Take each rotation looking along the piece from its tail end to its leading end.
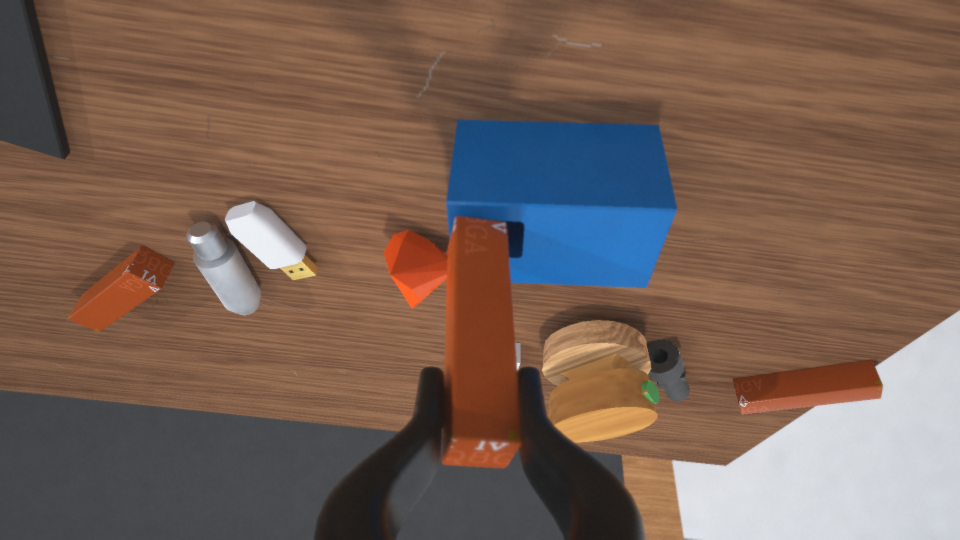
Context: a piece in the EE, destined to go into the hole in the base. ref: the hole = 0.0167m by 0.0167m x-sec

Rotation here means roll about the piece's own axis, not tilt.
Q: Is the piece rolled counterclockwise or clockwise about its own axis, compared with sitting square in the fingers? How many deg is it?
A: 12° clockwise
